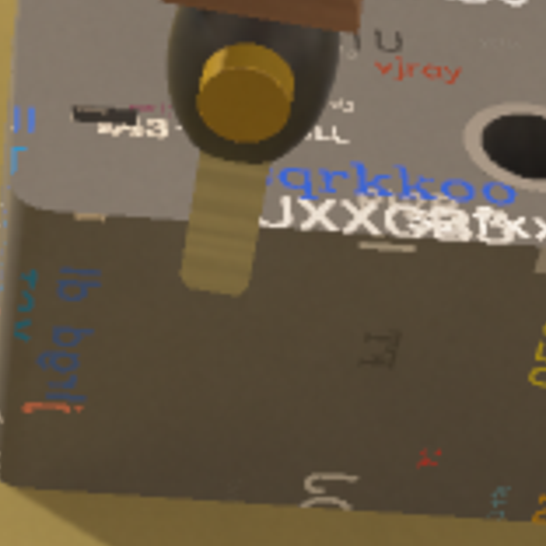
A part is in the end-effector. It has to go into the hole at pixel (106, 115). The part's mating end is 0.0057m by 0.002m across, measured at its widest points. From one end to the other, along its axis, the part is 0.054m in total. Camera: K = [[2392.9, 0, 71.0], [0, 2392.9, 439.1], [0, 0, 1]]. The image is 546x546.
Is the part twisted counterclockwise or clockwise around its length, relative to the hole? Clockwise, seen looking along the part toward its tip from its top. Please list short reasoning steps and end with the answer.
Across its tip, its midline runs from (188, 281) to (238, 290)
Matched to the hole, that would run from (188, 284) to (238, 287)
So it's rolled about 8° clockwise
So: Clockwise
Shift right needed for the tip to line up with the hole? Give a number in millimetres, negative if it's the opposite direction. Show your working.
Tip at (213, 286), hole at (106, 115)
Gap along the axis ≈ 0.2 mm
Pushed straight in, it lands at (213, 287)
Its miss has a component of 130.3 px right
Scale that way ≈ 11.49 px/mm
Offset = 130.3 / 11.49 = 11.3 mm
So: -11.3
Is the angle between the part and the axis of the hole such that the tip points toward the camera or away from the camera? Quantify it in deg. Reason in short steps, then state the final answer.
Tip at (213, 286)
20 mm back along its center line: (245, 95)
If it were straight, that would be at (245, 95)
The difference has a component of 0.0 px toward the camera
At about 7.79 px/mm, that's 0.0 / 7.79 = 0.0 mm
Its top leans asin(0.0 / 20) = 0° that way
So: 0°
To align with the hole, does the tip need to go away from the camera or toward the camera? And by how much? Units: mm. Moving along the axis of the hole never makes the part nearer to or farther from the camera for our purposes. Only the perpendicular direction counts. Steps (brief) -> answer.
Tip at (213, 286), hole at (106, 115)
Gap along the axis ≈ 0.2 mm
Pushed straight in, it lands at (213, 287)
Its miss has a component of 155.2 px toward the camera
Scale that way ≈ 7.35 px/mm
Offset = 155.2 / 7.35 = 21.1 mm
So: Away, 21.1 mm
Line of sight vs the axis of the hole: 52°
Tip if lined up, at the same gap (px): (106, 113)
